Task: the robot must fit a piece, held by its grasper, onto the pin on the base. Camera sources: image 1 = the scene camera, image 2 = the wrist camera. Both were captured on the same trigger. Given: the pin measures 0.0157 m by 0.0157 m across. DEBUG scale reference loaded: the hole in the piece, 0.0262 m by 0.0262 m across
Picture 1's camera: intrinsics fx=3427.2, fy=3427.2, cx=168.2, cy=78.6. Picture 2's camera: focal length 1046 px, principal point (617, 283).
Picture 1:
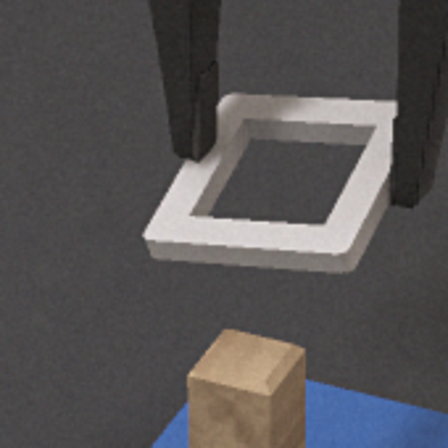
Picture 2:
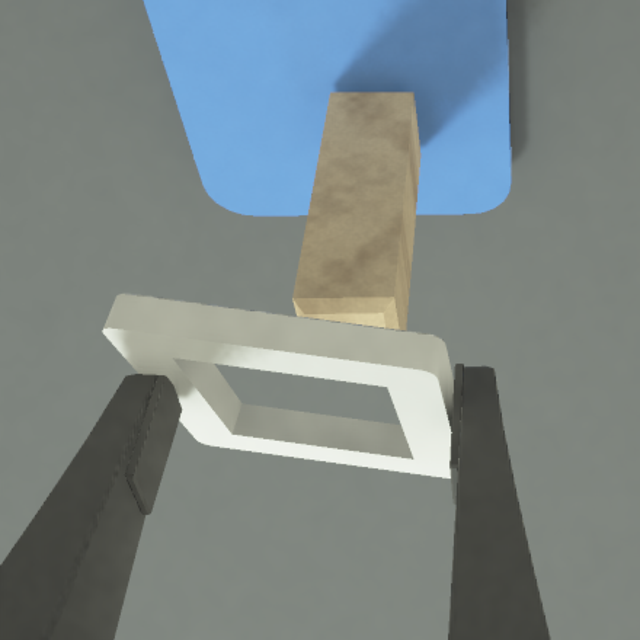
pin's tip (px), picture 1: (246, 354)
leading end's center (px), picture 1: (290, 191)
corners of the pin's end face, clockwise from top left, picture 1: (229, 328), (292, 344), (265, 380), (200, 364)
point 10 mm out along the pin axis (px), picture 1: (246, 306)
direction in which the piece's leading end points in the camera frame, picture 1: [0.27, 0.77, 0.58]
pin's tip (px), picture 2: (349, 338)
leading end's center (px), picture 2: (312, 379)
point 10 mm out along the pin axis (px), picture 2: (342, 388)
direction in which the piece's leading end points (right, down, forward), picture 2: [0.12, -0.87, 0.48]
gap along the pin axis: 22.6 mm
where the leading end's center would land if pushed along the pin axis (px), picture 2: (331, 256)
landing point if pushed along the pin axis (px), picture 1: (289, 299)
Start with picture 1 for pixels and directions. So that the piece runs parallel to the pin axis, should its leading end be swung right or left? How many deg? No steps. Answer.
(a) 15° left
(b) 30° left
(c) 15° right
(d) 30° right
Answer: a
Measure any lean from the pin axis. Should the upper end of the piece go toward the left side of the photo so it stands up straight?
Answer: No
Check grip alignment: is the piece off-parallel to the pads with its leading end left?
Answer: no
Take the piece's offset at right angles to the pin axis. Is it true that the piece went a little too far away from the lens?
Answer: Yes
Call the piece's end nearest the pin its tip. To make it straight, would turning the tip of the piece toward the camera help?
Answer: Yes
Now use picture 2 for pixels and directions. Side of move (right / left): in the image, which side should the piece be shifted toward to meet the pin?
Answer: Right
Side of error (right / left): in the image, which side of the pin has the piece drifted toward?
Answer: Left
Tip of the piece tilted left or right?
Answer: Right
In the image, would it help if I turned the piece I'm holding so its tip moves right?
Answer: No
